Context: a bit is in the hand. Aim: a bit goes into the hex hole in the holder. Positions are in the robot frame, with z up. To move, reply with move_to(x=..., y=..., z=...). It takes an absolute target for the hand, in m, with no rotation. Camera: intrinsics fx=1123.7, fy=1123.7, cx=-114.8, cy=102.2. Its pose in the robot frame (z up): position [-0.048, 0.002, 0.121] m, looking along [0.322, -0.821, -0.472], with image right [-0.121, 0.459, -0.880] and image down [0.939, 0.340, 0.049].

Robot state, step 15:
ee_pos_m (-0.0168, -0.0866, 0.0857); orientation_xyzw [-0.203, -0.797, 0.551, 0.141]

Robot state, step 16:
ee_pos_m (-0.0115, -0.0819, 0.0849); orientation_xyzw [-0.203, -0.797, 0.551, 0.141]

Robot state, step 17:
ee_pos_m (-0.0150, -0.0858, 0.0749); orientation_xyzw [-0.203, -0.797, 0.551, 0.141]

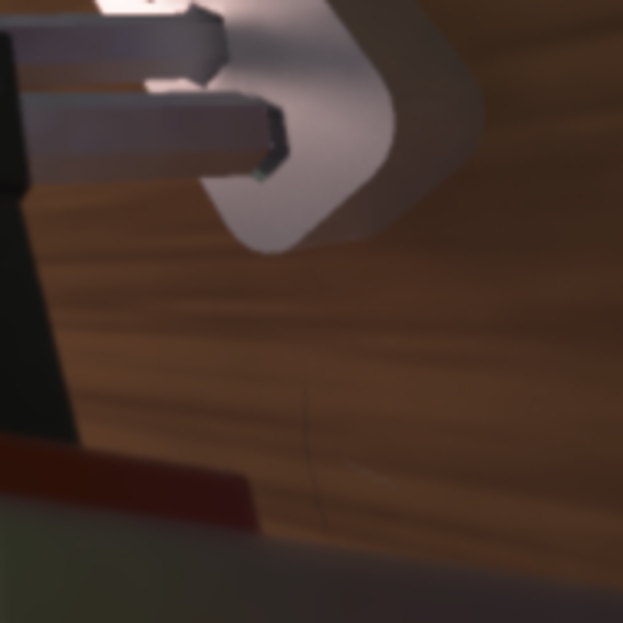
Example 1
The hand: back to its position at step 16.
move_to(x=-0.0115, y=-0.0819, z=0.0849)
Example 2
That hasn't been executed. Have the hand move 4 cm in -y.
move_to(x=-0.0150, y=-0.1258, z=0.0749)
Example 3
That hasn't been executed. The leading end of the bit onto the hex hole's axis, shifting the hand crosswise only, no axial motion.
move_to(x=-0.0072, y=-0.1013, z=0.0749)
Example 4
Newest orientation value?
[-0.203, -0.797, 0.551, 0.141]
